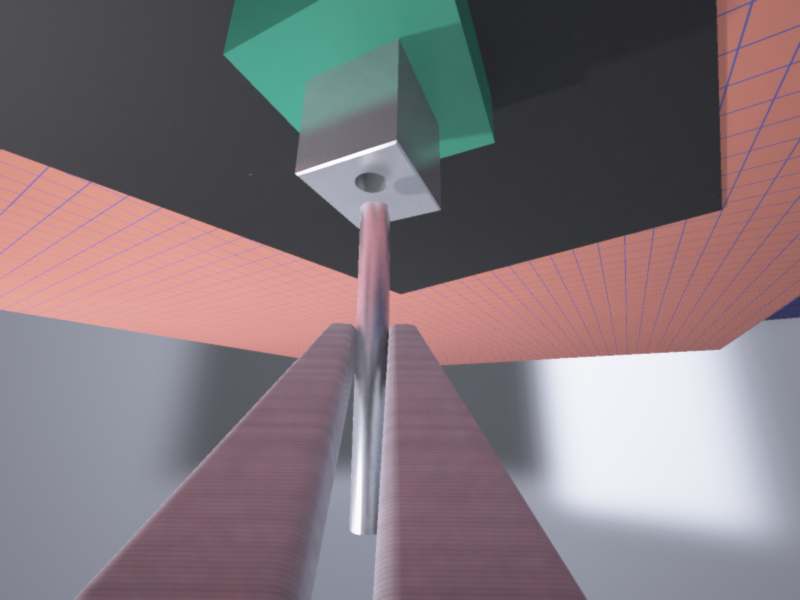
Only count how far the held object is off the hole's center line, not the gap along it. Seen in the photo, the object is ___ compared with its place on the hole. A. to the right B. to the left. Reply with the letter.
A
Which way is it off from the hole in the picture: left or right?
Right
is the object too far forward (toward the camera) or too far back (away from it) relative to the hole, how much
too far back, 3 mm
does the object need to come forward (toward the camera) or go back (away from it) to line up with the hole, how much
forward, 3 mm
